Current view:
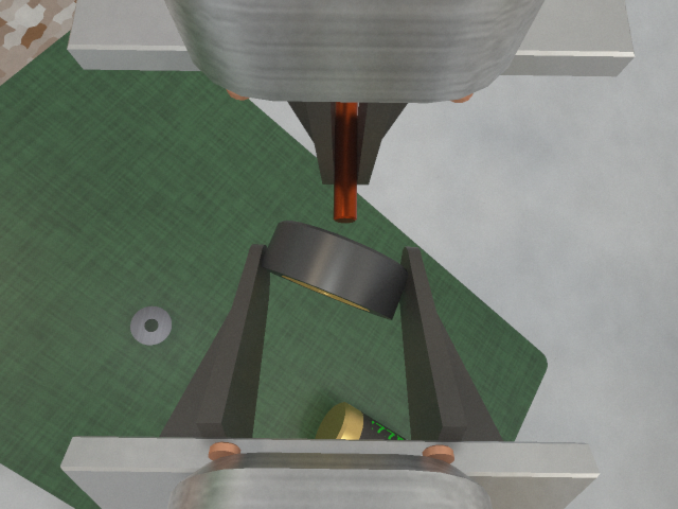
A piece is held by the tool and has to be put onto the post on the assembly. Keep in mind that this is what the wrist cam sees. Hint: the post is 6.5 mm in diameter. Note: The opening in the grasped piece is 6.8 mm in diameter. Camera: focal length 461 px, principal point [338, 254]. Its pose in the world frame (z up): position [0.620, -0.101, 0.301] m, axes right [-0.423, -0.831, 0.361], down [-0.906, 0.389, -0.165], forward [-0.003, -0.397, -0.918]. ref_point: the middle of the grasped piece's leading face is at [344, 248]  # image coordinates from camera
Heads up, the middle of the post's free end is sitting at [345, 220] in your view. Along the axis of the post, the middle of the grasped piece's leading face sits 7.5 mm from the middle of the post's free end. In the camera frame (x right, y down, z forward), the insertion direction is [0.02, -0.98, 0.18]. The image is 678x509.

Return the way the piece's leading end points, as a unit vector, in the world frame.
[0.68, -0.72, 0.17]
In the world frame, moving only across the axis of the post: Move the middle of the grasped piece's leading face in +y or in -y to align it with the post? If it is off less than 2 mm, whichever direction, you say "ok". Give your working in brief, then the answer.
Move right ≈ 0.2 mm, along [-0.43, -0.82, 0.37]
Move away from the camera ≈ -0.7 mm, along [-0.17, -0.33, -0.93]
y: 0.2 × -0.82 + -0.7 × -0.33 = 0.1 mm
Final answer: ok
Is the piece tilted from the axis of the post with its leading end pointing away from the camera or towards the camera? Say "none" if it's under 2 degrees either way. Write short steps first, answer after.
If it were straight, the piece would be seen about 79° from end-on
It's seen about 82° from end-on
Its tail end leans 82 - 79 = 3° away from the camera, so its leading end points towards the camera
Final answer: Towards
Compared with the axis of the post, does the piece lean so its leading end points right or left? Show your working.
Leading end at [344, 248]
10 mm back along its center line: [330, 282]
If it were straight, that would be at [343, 285]
The difference has a component of 13.3 px left
At about 3.73 px/mm, that's 13.3 / 3.73 = 3.6 mm
Its tail end leans asin(3.6 / 10) = 21° that way, so its leading end points right
Final answer: Right
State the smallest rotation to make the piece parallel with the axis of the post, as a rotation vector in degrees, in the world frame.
[5, 9, 19]
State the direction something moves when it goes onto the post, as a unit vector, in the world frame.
[0.88, -0.47, 0.00]
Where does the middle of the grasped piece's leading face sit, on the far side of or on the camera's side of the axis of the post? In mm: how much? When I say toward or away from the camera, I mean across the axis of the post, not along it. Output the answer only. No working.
Far side, 0.7 mm
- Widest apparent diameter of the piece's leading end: 141 px
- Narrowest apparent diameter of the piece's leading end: 20 px
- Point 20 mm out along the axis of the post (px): [344, 294]
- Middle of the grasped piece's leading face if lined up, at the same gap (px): [344, 247]
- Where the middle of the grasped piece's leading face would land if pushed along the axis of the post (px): [344, 221]
